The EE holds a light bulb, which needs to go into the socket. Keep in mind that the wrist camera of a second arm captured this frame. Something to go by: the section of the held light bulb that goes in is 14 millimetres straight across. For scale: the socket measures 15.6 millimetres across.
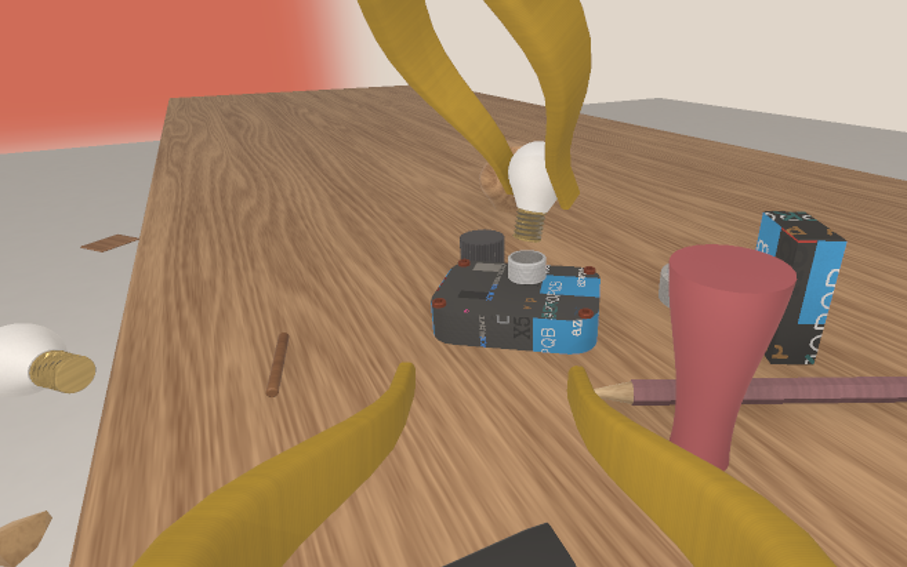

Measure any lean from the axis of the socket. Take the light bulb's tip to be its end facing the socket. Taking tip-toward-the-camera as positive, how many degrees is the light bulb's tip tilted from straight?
10 degrees
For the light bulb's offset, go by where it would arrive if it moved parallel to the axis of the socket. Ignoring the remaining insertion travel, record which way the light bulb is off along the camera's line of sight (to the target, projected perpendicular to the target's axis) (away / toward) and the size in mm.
Toward, 5.9 mm
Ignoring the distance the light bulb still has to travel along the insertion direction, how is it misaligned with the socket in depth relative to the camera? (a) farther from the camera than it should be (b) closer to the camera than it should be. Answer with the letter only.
b
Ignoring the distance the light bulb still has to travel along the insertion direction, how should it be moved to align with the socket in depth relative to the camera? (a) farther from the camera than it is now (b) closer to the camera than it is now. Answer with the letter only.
a
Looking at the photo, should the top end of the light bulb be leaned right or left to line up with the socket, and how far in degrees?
Left, 10°
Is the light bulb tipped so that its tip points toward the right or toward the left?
Its tip points toward the left.
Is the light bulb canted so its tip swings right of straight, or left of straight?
Left
